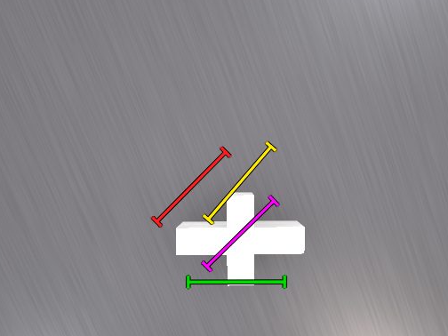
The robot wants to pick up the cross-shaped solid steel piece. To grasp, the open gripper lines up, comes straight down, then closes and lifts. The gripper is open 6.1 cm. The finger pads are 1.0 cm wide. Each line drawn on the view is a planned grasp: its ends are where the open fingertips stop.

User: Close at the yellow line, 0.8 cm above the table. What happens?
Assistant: A finger hits the cross-shaped solid steel piece on the way in.
